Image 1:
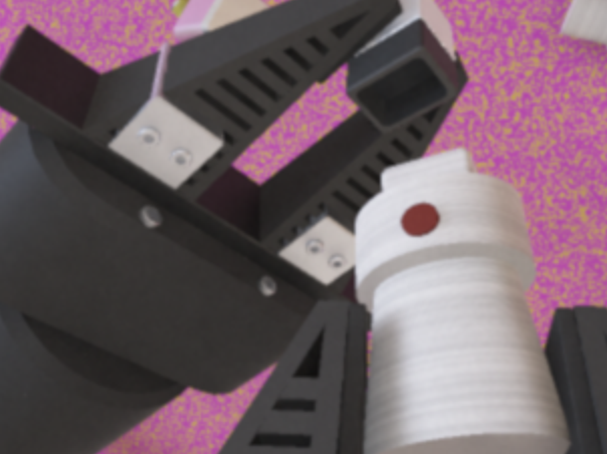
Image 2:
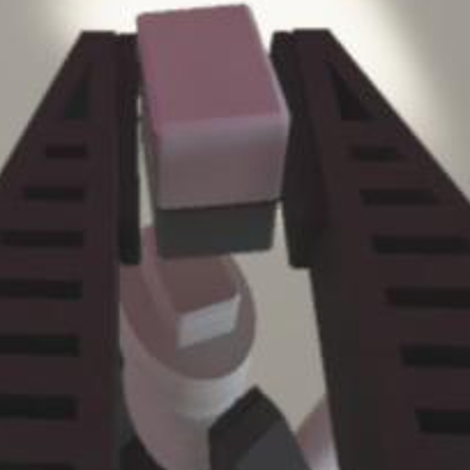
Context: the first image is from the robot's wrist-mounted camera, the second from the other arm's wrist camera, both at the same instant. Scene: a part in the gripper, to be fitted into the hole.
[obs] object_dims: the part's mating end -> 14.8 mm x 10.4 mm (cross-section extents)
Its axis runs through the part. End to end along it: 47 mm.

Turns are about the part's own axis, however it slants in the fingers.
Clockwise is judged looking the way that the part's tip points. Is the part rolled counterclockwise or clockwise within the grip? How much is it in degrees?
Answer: Counterclockwise, 19°
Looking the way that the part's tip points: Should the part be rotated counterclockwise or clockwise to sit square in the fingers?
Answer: Clockwise
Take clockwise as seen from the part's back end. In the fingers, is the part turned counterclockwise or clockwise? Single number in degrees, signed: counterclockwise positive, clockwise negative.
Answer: 19
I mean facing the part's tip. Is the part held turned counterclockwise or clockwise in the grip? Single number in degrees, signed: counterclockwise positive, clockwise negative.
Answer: -19
